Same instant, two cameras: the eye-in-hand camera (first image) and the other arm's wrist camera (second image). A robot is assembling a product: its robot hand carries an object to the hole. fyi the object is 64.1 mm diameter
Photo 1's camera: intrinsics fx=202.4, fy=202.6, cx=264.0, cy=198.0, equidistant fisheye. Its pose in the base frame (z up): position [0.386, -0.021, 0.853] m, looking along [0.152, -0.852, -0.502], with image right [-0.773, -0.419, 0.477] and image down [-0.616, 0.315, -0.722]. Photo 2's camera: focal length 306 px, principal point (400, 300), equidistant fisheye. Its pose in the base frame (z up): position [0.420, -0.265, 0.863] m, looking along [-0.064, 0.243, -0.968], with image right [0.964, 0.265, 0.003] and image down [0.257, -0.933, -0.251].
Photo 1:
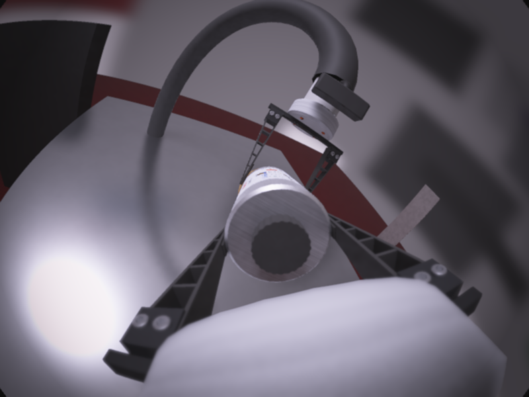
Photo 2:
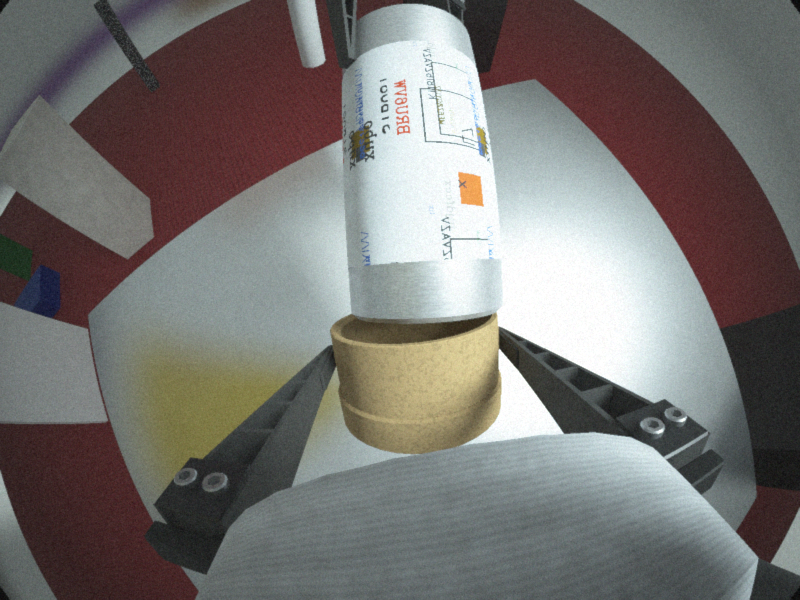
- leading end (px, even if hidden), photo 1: (268, 192)
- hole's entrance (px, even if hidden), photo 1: (269, 199)
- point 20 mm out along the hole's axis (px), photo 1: (271, 202)
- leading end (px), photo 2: (427, 311)
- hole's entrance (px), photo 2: (413, 316)
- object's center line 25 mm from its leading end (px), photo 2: (424, 252)
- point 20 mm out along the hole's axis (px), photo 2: (408, 272)
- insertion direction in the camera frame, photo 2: [0.11, 0.98, 0.19]
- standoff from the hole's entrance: 3.6 mm
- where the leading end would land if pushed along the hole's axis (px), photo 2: (428, 319)
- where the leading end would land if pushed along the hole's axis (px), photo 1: (268, 192)
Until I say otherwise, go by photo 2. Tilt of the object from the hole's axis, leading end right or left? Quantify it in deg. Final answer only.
left, 2°
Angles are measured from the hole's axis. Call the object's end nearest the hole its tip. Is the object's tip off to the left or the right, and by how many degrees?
The left, 2°
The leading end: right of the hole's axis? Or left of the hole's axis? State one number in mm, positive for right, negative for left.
6.5
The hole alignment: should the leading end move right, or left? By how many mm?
left, 6.5 mm
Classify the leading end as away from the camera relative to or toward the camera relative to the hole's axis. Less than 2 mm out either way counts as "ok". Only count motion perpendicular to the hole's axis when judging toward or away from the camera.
toward
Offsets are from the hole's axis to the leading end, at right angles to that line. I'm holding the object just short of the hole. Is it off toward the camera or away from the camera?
It's off toward the camera.
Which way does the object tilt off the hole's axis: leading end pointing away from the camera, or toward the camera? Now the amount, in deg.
toward, 6°
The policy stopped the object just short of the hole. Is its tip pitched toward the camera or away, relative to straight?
Its tip is pitched toward the camera.
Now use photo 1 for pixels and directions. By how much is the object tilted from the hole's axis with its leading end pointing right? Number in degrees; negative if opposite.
5
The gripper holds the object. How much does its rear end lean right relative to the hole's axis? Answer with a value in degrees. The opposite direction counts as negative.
-5
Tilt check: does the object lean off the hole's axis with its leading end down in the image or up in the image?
up
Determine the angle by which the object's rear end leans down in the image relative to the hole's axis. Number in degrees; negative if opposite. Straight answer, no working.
4
